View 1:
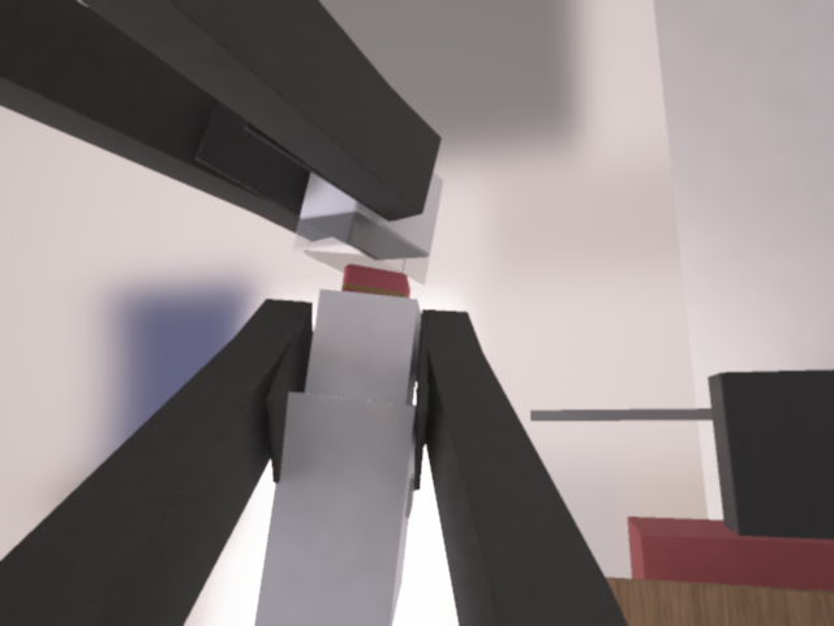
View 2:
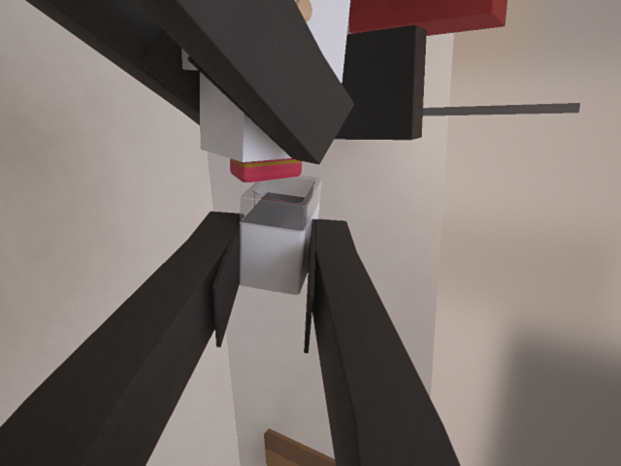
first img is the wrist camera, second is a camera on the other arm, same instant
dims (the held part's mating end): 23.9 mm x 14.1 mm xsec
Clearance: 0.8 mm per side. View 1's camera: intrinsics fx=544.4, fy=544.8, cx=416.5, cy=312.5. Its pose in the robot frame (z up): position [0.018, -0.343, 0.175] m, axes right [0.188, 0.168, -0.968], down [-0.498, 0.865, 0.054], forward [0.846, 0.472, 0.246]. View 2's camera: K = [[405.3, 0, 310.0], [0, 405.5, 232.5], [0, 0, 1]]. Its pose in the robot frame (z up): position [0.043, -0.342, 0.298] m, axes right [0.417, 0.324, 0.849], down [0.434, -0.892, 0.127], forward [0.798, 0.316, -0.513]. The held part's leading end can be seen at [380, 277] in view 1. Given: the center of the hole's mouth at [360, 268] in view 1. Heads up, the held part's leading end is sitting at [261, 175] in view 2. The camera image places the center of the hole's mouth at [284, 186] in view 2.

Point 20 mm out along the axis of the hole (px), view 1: [344, 346]
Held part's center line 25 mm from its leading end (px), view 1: [367, 381]
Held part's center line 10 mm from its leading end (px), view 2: [262, 143]
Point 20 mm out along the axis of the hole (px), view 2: [288, 122]
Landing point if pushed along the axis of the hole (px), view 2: [261, 183]
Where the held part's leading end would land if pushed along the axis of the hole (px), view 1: [383, 267]
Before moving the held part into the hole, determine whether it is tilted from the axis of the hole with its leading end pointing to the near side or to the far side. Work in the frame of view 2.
Near side
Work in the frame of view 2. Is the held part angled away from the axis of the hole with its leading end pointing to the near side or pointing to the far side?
Near side
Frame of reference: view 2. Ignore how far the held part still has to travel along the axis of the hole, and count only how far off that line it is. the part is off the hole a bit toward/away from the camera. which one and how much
away, 1.5 mm
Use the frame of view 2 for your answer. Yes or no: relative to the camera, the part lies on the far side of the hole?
Yes
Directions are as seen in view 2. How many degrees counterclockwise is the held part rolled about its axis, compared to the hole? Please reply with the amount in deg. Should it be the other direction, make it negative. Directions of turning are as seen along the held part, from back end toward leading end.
-34
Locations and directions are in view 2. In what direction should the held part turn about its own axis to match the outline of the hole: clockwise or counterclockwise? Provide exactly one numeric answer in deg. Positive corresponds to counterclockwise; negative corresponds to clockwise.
+34
